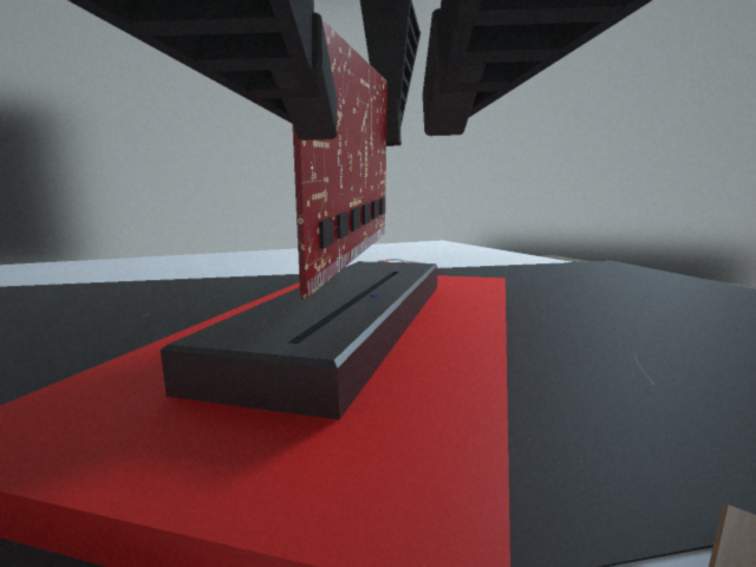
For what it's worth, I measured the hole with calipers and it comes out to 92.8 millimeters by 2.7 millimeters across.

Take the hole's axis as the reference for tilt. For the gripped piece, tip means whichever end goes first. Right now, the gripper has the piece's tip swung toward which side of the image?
Left
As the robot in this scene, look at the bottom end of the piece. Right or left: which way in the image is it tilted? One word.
left
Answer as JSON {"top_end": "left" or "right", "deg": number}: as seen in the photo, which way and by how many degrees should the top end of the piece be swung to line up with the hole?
{"top_end": "left", "deg": 2}
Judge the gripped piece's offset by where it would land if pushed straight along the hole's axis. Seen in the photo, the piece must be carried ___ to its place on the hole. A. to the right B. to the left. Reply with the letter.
A
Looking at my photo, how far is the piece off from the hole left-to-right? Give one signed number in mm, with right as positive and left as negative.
-1.7 mm
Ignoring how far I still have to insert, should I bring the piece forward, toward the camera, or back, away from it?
I should bring it forward.
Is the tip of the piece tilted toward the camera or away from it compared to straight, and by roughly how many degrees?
Away from the camera, 5°
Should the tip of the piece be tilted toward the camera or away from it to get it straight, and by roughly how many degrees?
Toward the camera, 5°
